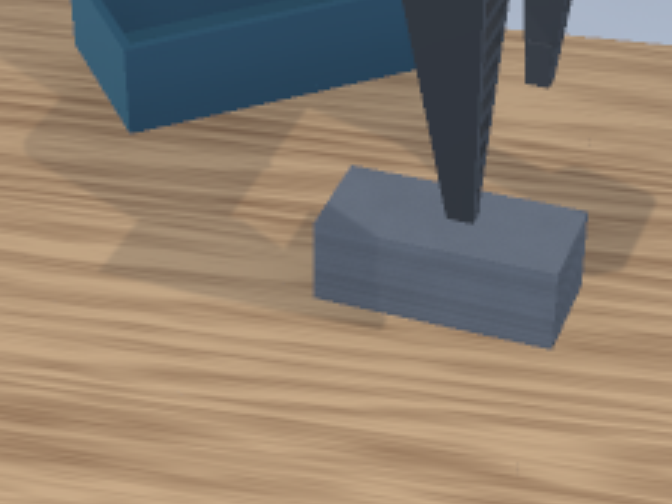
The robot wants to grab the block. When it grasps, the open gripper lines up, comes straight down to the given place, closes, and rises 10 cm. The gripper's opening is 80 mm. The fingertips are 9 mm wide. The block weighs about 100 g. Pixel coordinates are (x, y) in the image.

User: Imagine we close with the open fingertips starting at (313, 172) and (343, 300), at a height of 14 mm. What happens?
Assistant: It slips out as the fingers close.
